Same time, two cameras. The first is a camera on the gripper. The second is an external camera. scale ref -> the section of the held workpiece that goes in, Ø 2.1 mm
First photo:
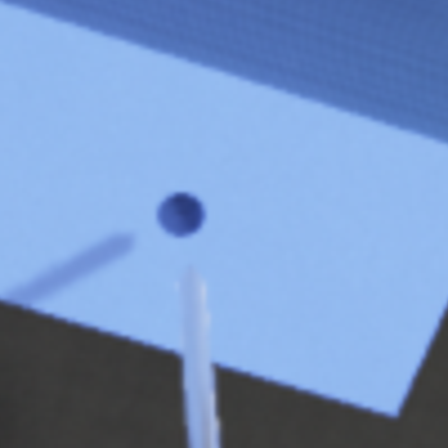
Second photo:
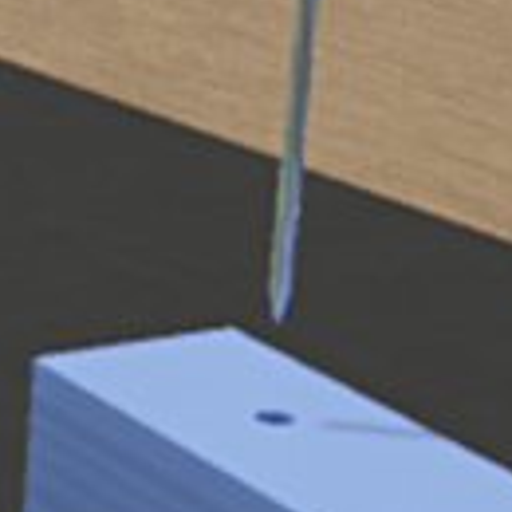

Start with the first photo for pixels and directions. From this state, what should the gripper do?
It's lined up and straight, so push it straight in.
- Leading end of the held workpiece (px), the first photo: [189, 265]
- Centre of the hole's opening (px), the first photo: [181, 214]
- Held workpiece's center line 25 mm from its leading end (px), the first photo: [201, 426]
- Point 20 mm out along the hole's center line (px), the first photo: [189, 330]
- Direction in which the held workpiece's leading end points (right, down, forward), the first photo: [-0.02, -0.55, 0.84]
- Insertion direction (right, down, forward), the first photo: [-0.02, -0.55, 0.84]
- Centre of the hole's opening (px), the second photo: [274, 418]
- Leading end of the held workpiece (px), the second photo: [277, 320]
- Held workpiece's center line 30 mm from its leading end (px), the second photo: [305, 22]
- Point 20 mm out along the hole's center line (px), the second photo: [292, 226]
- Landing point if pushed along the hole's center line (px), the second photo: [268, 418]
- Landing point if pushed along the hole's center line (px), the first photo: [185, 208]
